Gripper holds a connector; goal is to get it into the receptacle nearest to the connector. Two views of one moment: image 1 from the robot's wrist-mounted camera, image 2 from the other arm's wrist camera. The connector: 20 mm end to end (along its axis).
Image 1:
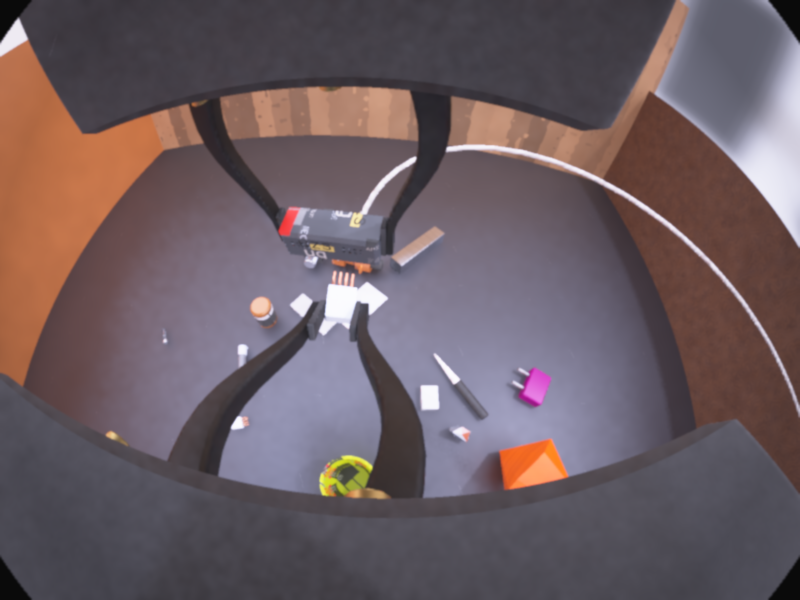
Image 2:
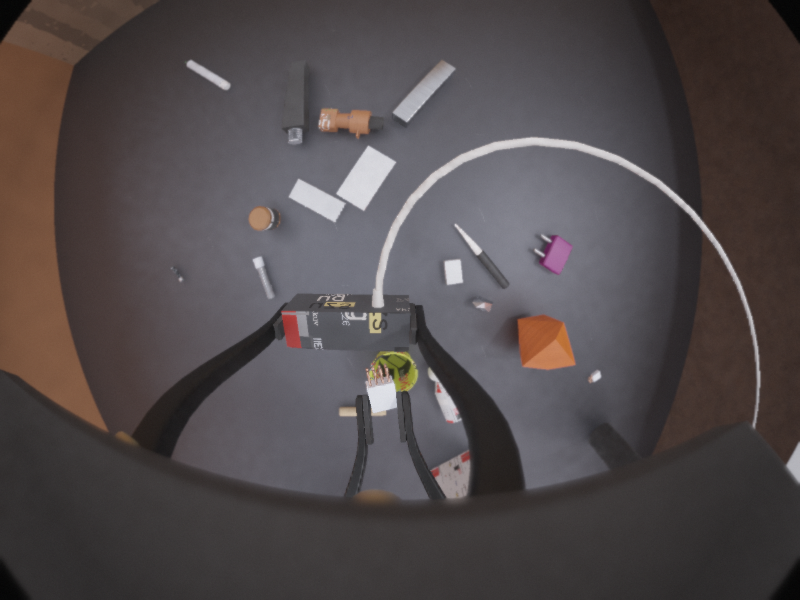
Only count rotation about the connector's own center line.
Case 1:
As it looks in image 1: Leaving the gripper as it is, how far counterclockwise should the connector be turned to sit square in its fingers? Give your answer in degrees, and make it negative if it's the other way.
14
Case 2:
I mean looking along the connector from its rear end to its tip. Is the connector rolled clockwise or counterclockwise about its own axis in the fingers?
clockwise
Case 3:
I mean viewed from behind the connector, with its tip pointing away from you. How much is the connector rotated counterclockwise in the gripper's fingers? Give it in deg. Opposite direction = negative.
-14
